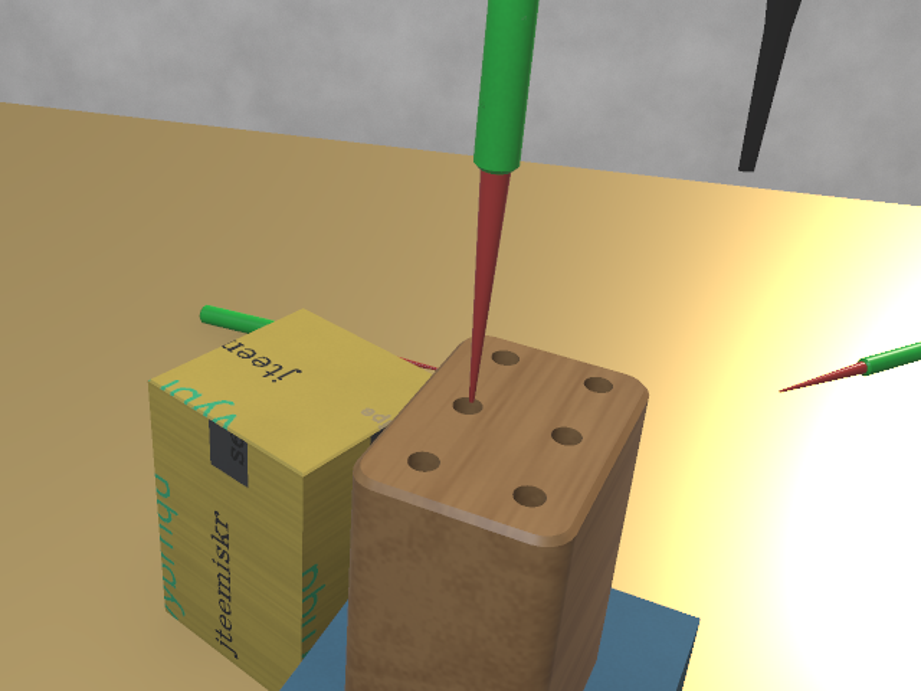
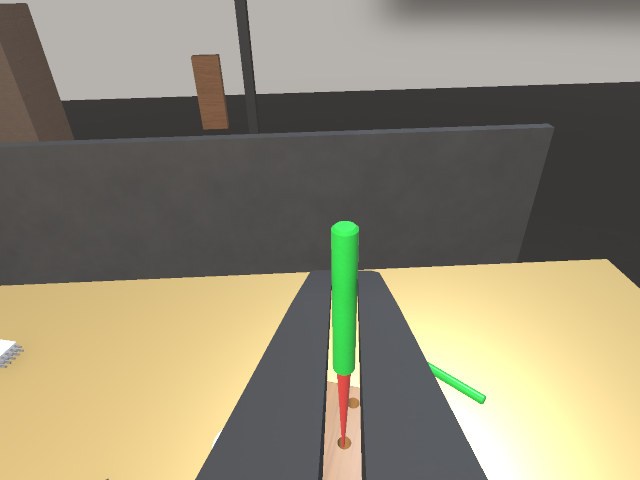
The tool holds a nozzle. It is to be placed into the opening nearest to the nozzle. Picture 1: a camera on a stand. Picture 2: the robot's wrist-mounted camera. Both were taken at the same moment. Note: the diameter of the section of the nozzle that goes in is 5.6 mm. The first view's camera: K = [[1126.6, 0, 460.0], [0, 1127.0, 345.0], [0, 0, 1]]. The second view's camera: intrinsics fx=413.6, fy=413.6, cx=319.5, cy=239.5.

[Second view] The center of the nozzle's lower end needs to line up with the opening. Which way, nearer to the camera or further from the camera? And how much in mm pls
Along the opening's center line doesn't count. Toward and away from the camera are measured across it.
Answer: further, 1.7 mm
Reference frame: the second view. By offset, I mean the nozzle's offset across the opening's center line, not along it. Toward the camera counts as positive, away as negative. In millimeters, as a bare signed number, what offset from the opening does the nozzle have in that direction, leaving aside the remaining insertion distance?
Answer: 1.7
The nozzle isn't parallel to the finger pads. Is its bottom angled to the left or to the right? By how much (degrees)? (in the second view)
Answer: 0°
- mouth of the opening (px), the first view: (467, 405)
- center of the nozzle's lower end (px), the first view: (471, 401)
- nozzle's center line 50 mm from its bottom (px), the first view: (496, 166)
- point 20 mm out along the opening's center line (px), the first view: (476, 318)
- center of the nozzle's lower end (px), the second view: (343, 446)
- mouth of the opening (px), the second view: (344, 442)
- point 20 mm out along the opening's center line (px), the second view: (344, 414)
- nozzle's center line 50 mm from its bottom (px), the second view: (343, 368)
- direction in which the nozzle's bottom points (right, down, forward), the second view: [0.03, 0.85, 0.53]
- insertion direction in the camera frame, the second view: [0.02, 0.85, 0.53]
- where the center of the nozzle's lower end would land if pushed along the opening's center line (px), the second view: (343, 446)
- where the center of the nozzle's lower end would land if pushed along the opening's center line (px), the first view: (471, 401)
